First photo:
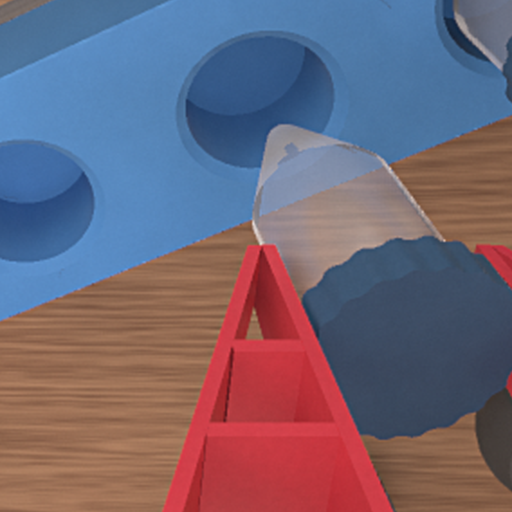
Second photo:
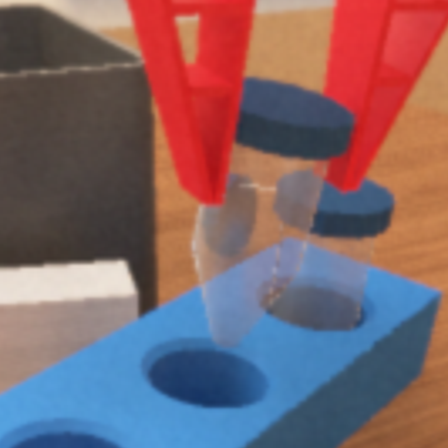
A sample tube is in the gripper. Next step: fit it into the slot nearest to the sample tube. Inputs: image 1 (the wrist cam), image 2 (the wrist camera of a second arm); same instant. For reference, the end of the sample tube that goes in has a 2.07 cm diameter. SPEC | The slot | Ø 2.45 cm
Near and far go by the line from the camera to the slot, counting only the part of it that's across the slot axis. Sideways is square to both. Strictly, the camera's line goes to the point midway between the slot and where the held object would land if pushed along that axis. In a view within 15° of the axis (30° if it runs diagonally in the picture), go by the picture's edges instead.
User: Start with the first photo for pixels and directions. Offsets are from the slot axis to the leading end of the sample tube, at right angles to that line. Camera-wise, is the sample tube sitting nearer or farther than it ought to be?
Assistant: farther
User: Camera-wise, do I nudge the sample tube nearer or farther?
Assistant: nearer
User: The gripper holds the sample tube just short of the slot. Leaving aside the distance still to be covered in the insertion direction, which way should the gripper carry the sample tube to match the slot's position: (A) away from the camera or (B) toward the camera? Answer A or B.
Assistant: B
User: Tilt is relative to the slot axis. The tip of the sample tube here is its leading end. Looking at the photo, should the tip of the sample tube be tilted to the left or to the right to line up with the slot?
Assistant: To the right.
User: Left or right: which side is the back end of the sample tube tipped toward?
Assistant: Right
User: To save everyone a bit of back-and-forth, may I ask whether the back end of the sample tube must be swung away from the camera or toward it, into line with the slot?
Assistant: Toward
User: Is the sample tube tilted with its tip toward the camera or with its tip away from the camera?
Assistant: It's tilted 4° with its tip toward the camera.
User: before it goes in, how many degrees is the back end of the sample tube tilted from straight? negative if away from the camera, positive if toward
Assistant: -4°
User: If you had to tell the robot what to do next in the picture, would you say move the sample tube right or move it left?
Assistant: I'd say move it left.
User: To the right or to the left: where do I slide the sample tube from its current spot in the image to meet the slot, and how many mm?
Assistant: To the left, 1 mm
